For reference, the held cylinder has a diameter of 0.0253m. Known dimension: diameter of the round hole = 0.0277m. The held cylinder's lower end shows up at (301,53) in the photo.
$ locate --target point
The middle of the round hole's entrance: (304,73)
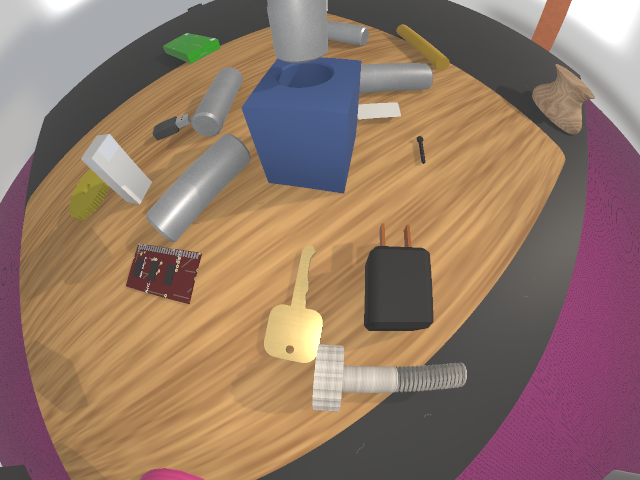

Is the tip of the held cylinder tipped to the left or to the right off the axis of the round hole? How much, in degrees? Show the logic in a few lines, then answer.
Tip at (301,53)
20 mm back along its center line: (297,17)
If it were straight, that would be at (297,17)
The difference has a component of 0.0 px to the right
At about 2.29 px/mm, that's 0.0 / 2.29 = 0.0 mm
Its tail end leans asin(0.0 / 20) = 0° that way
Final answer: 0°

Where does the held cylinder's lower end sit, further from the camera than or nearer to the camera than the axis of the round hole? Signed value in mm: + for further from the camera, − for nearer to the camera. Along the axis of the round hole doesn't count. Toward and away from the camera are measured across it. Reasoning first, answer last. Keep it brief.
Tip at (301,53), round hole at (304,73)
Gap along the axis ≈ 10.8 mm
Pushed straight in, it lands at (303,71)
Its miss has a component of 1.4 px further from the camera
Scale that way ≈ 0.87 px/mm
Offset = 1.4 / 0.87 = 1.6 mm
Final answer: 1.6

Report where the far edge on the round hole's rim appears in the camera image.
(303,62)

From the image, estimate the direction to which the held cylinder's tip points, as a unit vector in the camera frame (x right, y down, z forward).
[0.04, 0.39, 0.92]
